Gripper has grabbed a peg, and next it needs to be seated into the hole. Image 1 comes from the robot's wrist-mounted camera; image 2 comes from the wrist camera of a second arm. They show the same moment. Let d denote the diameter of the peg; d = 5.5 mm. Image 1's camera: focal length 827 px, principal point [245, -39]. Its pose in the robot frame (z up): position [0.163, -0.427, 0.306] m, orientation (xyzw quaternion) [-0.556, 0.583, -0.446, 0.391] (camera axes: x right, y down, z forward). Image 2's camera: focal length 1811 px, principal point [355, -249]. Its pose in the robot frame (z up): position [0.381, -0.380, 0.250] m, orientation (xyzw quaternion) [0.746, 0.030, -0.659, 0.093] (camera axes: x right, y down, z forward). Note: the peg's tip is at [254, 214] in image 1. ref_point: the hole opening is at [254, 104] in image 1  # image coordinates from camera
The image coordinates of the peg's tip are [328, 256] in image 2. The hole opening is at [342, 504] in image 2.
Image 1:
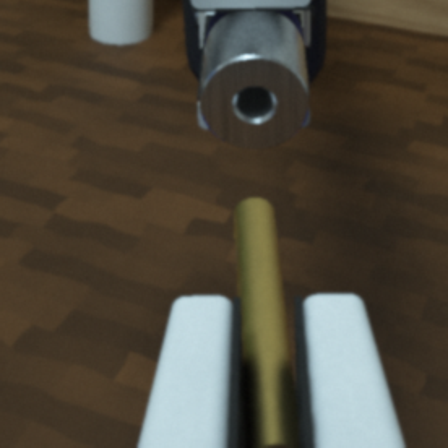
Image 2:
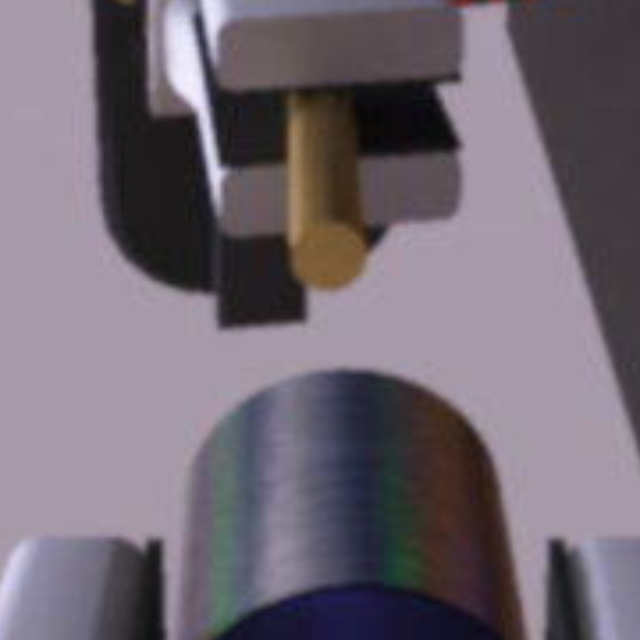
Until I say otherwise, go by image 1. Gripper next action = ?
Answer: Tilt the peg's rear end 3° left, pivoting on its tip. Then slide it straight in.
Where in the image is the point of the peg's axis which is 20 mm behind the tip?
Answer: [264, 332]
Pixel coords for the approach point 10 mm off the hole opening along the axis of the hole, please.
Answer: [254, 140]
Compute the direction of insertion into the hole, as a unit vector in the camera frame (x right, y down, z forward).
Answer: [0.01, -0.39, 0.92]
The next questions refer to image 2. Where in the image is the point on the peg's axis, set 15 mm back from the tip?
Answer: [324, 168]
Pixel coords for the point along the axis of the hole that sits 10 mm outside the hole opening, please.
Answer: [336, 400]
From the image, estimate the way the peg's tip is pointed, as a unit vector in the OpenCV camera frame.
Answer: [0.04, 0.20, -0.98]
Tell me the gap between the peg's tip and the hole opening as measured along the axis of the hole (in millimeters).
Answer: 27.1
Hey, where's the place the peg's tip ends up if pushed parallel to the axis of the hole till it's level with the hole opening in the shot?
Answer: [340, 502]
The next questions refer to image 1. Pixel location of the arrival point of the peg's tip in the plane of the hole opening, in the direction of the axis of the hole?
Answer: [253, 104]
